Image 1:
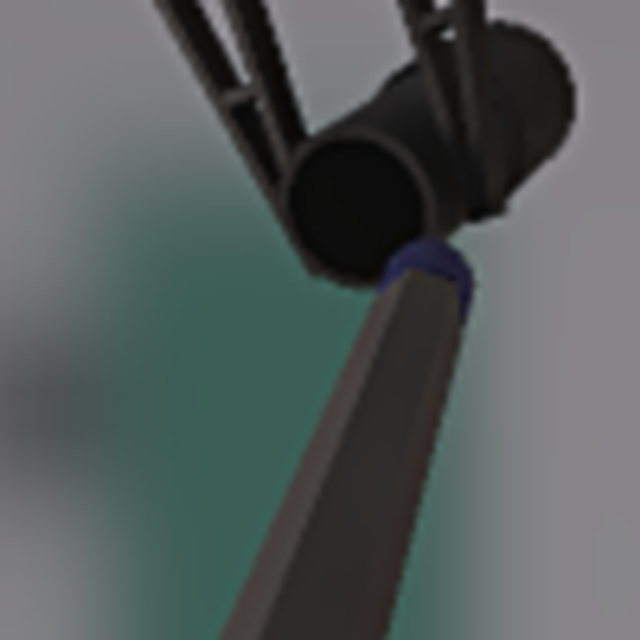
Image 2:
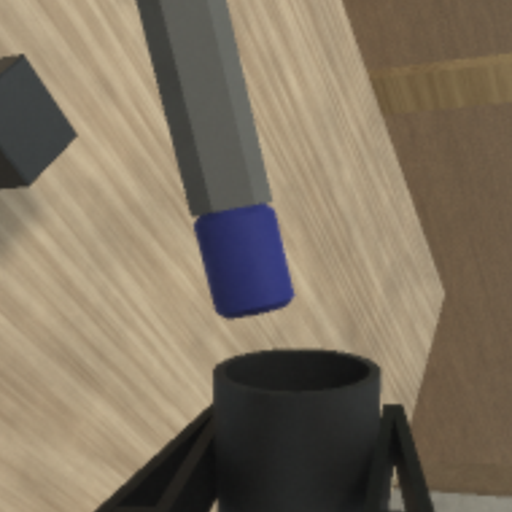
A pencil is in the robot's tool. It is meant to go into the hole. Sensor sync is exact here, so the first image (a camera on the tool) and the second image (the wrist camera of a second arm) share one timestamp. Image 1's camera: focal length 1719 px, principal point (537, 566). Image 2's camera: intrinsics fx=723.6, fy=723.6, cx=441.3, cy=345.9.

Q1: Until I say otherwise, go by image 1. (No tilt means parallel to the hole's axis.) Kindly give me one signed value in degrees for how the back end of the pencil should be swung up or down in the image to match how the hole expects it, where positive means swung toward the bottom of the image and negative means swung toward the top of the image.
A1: +3.4°

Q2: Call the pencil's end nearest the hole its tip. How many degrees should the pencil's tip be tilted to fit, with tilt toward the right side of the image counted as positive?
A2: 12.9°

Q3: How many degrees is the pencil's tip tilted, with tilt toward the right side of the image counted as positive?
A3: -12.9°

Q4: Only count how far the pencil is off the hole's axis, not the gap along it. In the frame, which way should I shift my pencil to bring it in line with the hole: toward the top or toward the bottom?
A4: top

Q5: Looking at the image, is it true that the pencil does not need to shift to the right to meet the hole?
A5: Yes
